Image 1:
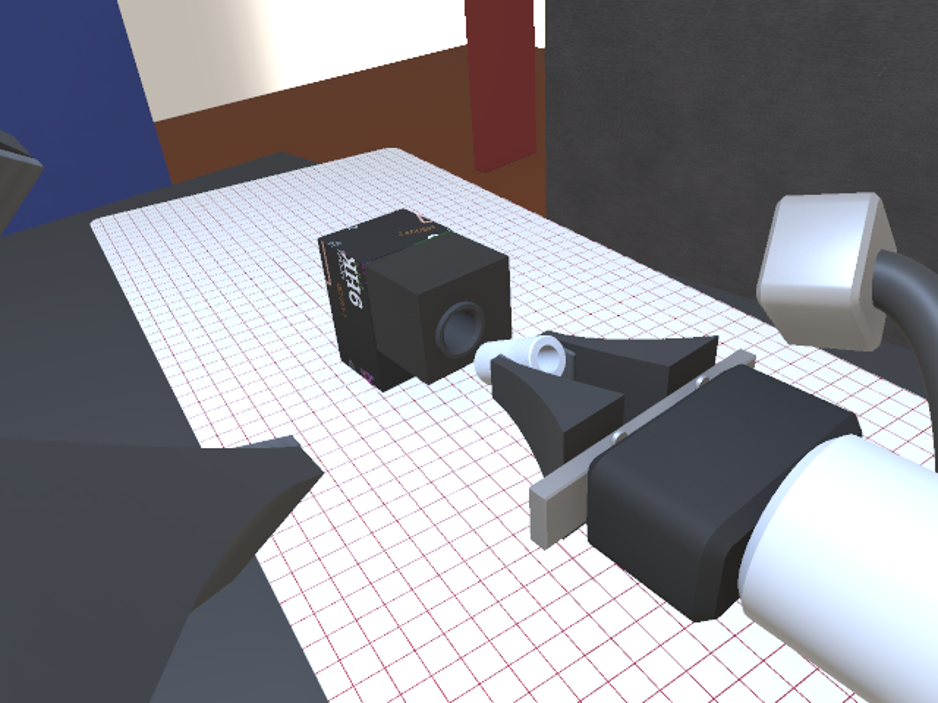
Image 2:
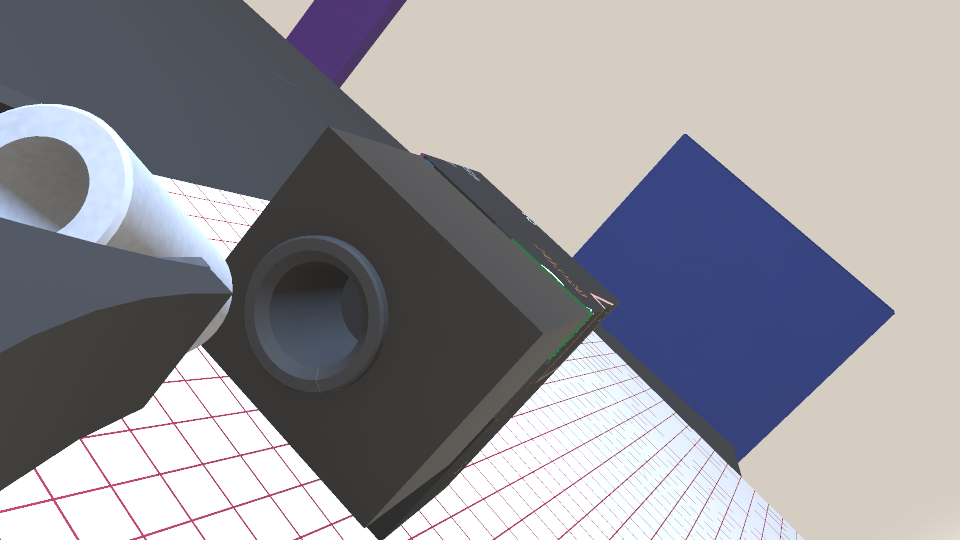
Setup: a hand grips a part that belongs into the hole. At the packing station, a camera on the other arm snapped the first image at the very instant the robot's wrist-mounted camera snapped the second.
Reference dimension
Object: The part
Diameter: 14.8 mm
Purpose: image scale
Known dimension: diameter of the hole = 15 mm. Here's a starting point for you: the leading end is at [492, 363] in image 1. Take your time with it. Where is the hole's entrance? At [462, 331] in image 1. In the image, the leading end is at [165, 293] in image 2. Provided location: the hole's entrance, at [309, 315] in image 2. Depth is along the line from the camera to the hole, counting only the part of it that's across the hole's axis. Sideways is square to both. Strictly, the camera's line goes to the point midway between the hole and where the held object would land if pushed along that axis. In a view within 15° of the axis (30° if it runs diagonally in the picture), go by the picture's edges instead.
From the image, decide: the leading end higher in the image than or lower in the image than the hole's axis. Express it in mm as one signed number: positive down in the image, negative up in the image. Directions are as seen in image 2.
-4.5
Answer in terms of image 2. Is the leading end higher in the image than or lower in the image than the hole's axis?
Higher
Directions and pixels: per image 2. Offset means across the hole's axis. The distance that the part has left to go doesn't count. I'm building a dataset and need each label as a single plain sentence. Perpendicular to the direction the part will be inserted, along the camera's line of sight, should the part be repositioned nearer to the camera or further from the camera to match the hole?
It should be repositioned nearer to the camera.
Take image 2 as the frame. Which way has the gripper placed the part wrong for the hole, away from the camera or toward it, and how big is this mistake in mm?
Away from the camera, 4.0 mm.
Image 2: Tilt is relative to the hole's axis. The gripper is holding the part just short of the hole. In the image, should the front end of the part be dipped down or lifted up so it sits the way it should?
up
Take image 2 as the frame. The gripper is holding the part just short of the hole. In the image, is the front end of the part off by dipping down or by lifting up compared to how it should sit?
down
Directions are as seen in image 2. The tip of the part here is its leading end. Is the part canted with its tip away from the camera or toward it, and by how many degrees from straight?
Tip away from the camera, 22.5°
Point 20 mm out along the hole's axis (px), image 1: [498, 352]
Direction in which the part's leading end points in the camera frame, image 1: [-0.56, 0.06, 0.83]
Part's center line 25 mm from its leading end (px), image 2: [58, 209]
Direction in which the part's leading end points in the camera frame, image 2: [-0.04, 0.31, 0.95]
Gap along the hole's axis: 23.5 mm
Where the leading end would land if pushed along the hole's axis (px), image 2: [281, 285]
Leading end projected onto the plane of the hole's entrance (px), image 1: [449, 337]
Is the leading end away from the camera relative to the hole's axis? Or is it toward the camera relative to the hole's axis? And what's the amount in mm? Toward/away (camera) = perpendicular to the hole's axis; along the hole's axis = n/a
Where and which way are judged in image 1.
Toward, 4.2 mm
